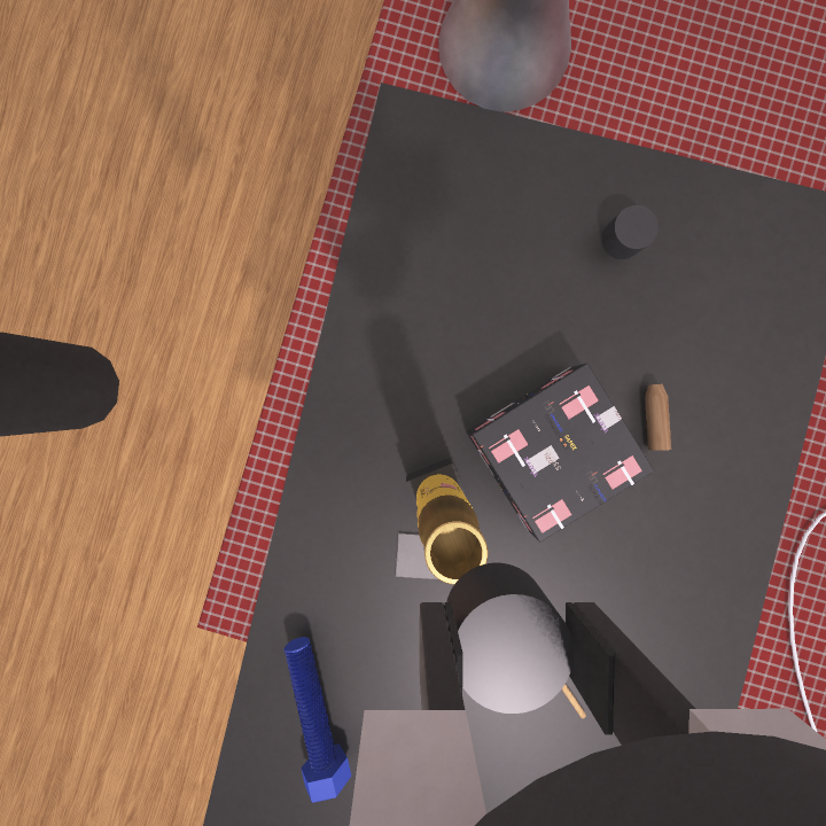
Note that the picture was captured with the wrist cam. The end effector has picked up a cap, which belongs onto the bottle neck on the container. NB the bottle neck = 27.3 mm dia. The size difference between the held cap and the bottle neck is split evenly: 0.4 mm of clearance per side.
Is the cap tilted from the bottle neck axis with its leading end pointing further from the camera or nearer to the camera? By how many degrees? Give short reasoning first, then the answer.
If it were straight, the cap would be seen about 27° from end-on
It's seen about 28° from end-on
Its back end leans 28 - 27 = 1° further from the camera, so its leading end points nearer to the camera
Answer: nearer, 1 degree
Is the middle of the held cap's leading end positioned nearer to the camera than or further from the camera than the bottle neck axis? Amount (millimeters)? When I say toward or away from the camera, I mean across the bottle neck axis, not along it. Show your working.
Leading end at (495, 612), bottle neck at (456, 553)
Gap along the axis ≈ 48.1 mm
Pushed straight on, it lands at (473, 559)
Its miss has a component of 11.8 px further from the camera
Scale that way ≈ 2.33 px/mm
Offset = 11.8 / 2.33 = 5.1 mm
Answer: further, 5.1 mm
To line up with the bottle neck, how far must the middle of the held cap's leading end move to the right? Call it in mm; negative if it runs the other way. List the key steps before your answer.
Leading end at (495, 612), bottle neck at (456, 553)
Gap along the axis ≈ 48.1 mm
Pushed straight on, it lands at (473, 559)
Its miss has a component of 14.4 px to the right
Scale that way ≈ 2.34 px/mm
Offset = 14.4 / 2.34 = 6.2 mm
Answer: -6.2
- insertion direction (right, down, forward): [0.00, -0.01, 1.00]
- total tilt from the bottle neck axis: 2 degrees
